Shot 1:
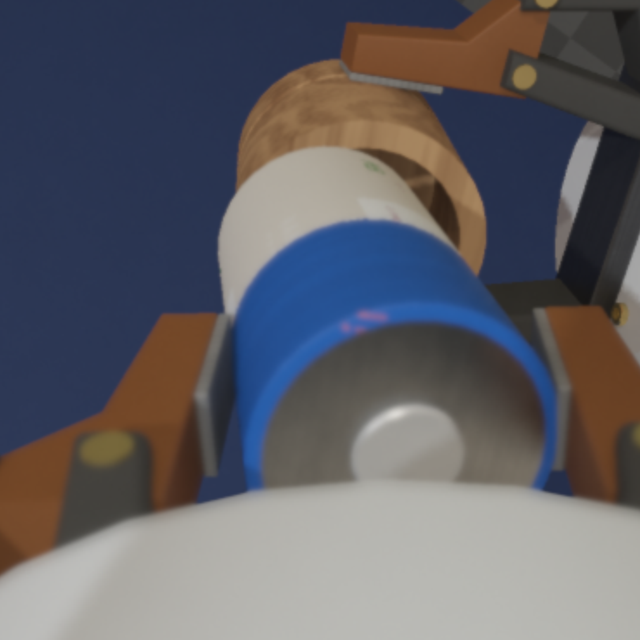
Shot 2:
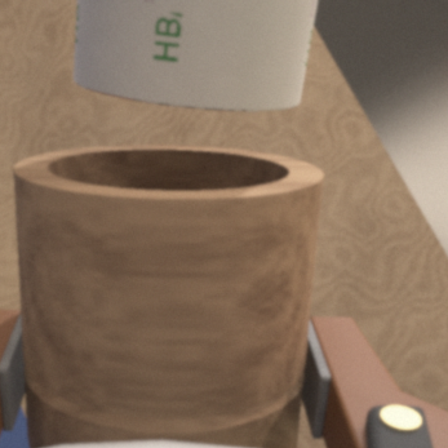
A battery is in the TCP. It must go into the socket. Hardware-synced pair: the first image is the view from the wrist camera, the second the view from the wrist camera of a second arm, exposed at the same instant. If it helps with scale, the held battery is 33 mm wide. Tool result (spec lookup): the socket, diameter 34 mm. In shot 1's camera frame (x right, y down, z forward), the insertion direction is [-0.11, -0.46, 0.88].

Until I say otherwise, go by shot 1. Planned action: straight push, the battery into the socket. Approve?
No. Swing the battery's rear end 5° to the left and 3° away from the viewer, pivoting on its tip. Shift the battery 6 mm to the right and 5 mm away from the viewer. Then slide it straight in.
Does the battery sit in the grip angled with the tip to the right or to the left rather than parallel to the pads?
Left
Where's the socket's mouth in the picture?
(361, 244)
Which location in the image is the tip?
(323, 248)
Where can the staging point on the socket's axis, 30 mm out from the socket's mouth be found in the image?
(381, 328)
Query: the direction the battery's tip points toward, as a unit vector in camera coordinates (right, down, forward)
[-0.19, -0.40, 0.90]
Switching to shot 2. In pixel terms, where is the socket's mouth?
(168, 166)
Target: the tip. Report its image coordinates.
(186, 91)
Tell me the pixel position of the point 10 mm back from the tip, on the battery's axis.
(194, 18)
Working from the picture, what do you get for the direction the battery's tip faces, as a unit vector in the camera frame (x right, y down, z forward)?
[-0.09, 0.91, 0.41]
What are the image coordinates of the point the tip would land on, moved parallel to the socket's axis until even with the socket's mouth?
(184, 158)
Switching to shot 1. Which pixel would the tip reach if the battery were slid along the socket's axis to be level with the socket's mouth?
(320, 224)
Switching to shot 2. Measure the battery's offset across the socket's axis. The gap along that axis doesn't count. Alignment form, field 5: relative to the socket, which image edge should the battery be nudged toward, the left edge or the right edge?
Left edge
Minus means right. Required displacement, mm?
2 mm
